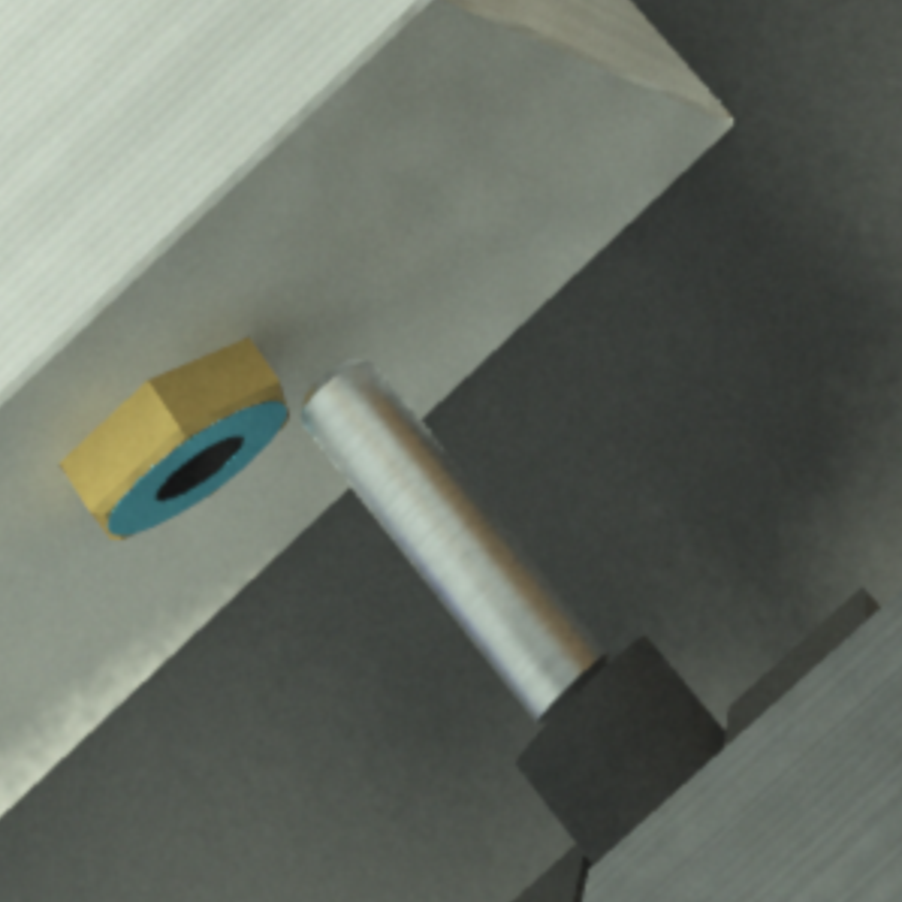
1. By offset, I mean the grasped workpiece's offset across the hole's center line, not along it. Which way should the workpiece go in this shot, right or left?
It should go left.
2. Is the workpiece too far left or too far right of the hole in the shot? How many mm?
Right, 6 mm
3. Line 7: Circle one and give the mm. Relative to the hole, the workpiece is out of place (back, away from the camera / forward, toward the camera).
Forward, toward the camera, 3 mm
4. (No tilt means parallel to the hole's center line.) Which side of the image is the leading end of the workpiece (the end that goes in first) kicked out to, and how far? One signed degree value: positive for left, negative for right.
3°
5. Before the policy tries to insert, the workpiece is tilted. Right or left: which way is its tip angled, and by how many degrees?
Left, 3 degrees
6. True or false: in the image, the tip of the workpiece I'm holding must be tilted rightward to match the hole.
True
